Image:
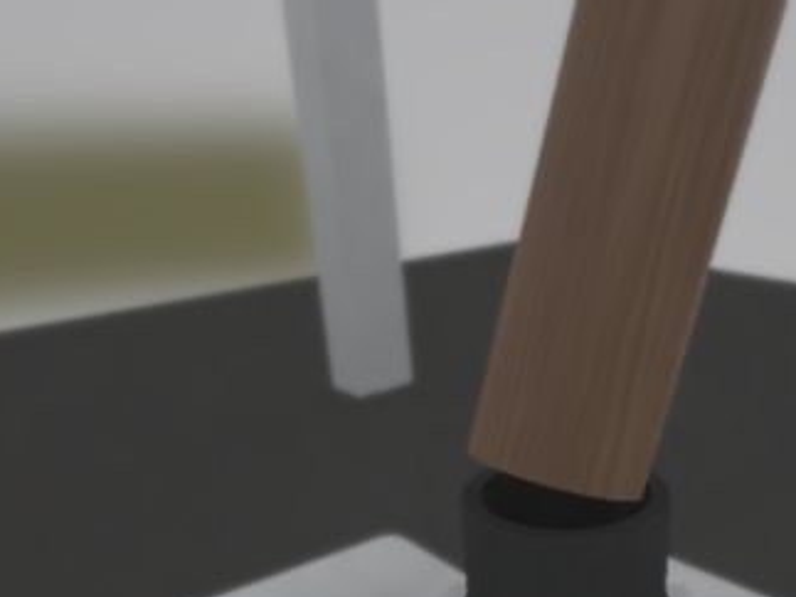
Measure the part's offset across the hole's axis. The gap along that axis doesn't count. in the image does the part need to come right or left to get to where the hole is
right

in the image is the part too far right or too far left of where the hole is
too far left

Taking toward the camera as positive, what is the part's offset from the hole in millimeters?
4.4 mm

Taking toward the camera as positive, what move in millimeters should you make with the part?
-4.4 mm

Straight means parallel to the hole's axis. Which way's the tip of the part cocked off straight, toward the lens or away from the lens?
Toward

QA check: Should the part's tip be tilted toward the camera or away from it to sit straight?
The tip should be tilted 14.3° away from the camera.

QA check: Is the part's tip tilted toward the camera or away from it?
The tip is tilted 14.3° toward the camera.

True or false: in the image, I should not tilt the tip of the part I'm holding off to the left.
True

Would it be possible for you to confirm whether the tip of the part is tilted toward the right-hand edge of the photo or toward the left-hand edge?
It is tilted toward the left-hand edge.
